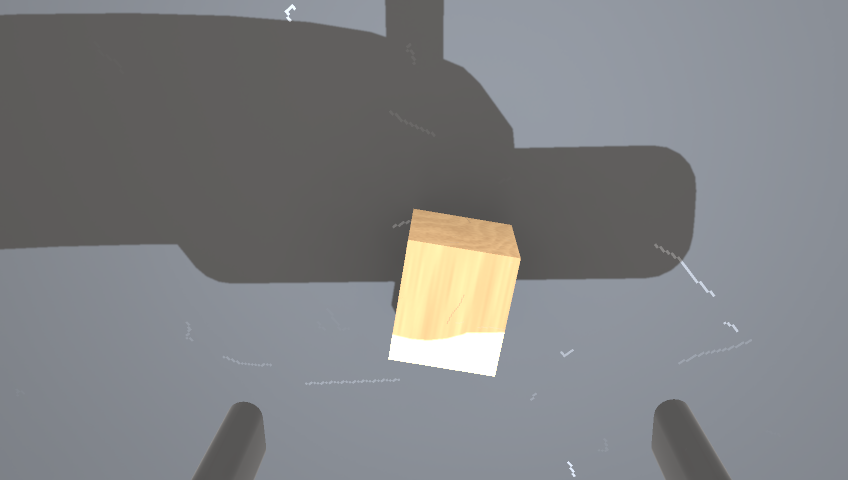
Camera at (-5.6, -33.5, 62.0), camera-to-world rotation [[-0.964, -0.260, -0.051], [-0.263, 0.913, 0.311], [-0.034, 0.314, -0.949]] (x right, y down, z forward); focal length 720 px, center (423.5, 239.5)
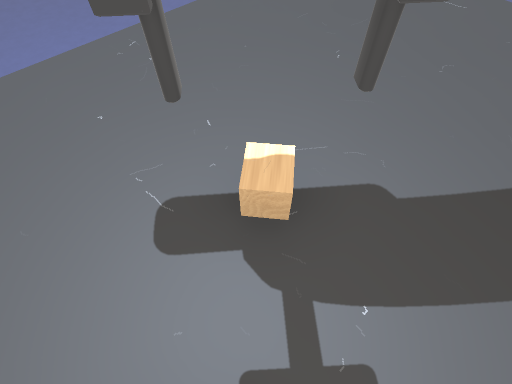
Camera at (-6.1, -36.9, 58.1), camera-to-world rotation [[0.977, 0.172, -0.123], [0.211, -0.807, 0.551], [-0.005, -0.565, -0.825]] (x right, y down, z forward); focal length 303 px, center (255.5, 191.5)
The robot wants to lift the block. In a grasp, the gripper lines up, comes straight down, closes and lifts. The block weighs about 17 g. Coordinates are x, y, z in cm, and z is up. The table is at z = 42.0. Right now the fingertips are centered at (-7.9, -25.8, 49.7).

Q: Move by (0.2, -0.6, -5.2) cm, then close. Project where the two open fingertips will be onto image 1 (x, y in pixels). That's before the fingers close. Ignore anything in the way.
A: (308, 297) and (598, 294)

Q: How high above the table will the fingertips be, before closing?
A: 2.5 cm

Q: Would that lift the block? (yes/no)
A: yes
